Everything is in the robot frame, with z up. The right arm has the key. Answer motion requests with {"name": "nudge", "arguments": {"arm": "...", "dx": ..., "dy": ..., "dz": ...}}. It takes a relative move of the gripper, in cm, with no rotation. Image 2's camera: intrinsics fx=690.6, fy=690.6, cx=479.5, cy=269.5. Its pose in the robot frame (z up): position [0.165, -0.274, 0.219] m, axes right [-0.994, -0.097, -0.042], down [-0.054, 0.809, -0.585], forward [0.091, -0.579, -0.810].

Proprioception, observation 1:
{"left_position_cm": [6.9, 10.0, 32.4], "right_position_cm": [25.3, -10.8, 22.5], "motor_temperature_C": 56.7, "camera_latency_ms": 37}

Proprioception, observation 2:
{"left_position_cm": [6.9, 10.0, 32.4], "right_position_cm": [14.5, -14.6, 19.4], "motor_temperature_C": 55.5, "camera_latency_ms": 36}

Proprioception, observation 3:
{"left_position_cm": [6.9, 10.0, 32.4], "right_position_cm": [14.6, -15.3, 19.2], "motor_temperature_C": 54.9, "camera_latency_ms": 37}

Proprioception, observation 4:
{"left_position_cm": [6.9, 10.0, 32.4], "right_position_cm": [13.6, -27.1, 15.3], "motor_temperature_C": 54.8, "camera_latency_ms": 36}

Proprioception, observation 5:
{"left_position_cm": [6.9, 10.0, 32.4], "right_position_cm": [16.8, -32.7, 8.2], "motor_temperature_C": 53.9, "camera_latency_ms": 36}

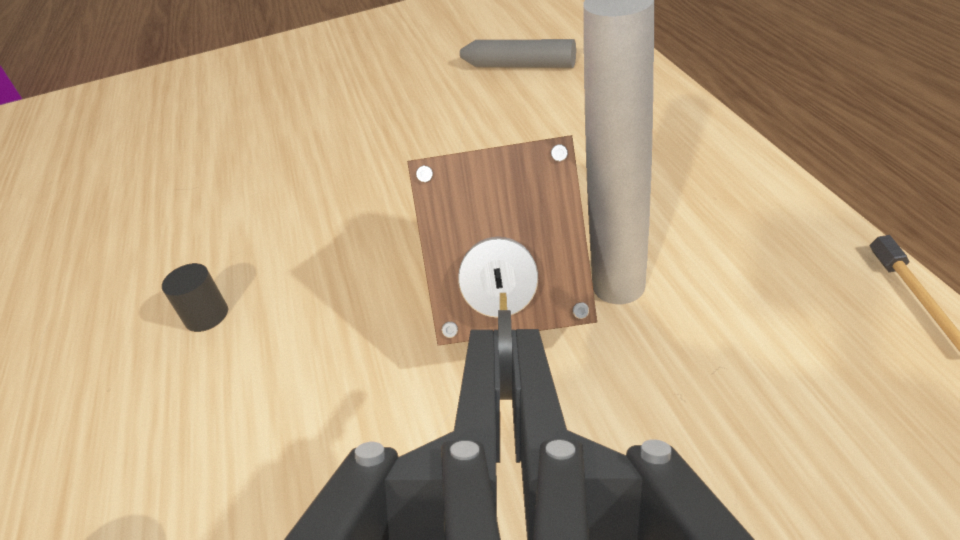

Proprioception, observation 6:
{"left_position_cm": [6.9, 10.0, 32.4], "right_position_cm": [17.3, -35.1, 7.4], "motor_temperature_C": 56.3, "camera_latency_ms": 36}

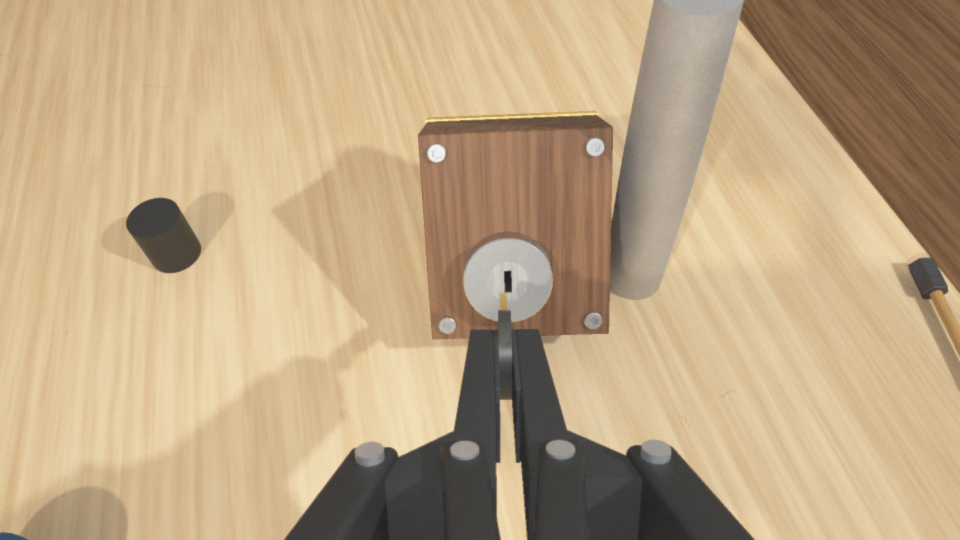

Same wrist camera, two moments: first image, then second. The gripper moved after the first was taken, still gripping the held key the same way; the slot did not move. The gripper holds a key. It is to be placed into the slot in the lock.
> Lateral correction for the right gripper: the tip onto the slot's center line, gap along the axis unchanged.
{"name": "nudge", "arguments": {"arm": "right", "dx": -0.2, "dy": 0.0, "dz": 0.0}}

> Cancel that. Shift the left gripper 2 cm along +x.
{"name": "nudge", "arguments": {"arm": "left", "dx": 2.0, "dy": 0.0, "dz": 0.0}}

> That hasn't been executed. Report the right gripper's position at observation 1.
[25.3, -10.8, 22.5]

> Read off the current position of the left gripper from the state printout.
[6.9, 10.0, 32.4]
